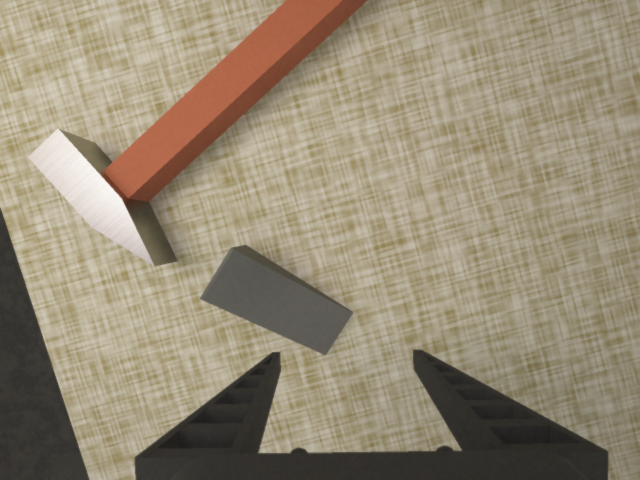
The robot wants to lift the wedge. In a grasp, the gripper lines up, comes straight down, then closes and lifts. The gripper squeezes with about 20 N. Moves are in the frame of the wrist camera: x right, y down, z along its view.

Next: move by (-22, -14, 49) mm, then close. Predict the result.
A finger hits the wedge on the way in.

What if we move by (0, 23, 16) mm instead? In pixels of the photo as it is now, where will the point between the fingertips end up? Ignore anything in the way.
(343, 388)

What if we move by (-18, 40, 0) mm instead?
(310, 440)

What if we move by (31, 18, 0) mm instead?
(408, 396)

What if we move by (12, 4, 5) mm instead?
(368, 364)

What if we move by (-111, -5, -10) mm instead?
(107, 358)

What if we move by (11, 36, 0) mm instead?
(368, 432)

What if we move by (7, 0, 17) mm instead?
(355, 346)
